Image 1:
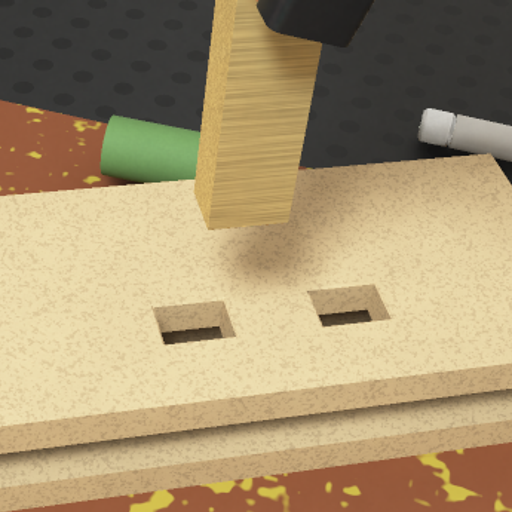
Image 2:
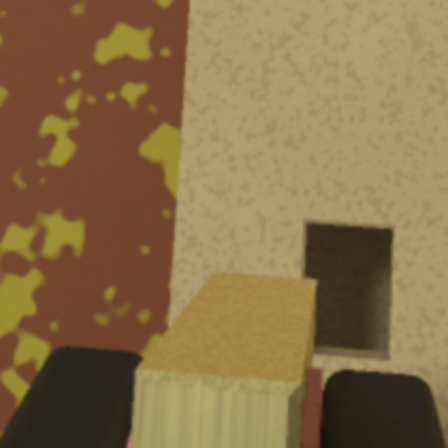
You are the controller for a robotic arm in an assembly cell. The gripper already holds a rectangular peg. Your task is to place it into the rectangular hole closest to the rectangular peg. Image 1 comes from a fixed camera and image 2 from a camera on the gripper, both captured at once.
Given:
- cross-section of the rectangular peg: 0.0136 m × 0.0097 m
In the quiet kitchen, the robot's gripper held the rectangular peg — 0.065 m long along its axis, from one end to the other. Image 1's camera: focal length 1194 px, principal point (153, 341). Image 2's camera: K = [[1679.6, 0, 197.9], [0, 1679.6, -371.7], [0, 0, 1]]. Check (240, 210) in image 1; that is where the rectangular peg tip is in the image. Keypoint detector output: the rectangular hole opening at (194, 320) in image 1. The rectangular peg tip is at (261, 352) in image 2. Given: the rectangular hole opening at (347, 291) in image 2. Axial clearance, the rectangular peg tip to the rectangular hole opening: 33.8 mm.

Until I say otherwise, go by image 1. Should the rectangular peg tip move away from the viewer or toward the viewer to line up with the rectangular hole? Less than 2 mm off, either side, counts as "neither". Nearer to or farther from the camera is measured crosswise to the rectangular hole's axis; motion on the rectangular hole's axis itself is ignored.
away
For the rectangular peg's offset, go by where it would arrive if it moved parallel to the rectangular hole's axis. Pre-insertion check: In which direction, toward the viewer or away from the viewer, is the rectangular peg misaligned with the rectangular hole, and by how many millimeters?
Toward the viewer, 7 mm
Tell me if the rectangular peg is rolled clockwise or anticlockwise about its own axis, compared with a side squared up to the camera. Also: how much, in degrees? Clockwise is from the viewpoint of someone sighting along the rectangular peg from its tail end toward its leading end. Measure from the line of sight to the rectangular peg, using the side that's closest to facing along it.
anticlockwise, 21°
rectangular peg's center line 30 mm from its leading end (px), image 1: (263, 54)
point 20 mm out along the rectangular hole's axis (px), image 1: (204, 241)
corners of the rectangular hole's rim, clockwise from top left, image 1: (153, 306), (223, 298), (236, 335), (164, 343)
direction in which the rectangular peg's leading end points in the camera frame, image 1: [-0.06, 0.69, 0.72]
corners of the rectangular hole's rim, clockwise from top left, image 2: (306, 222), (394, 229), (390, 361), (300, 354)
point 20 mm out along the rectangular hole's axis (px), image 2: (348, 311)
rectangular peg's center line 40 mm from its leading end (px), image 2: (235, 429)
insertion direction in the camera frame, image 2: [0.08, 0.28, 0.96]
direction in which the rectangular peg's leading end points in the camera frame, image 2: [0.08, 0.28, 0.96]
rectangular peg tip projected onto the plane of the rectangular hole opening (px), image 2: (275, 311)
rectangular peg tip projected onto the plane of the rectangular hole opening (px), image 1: (218, 349)
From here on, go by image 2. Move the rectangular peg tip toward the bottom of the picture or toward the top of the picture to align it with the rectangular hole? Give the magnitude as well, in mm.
up, 2 mm
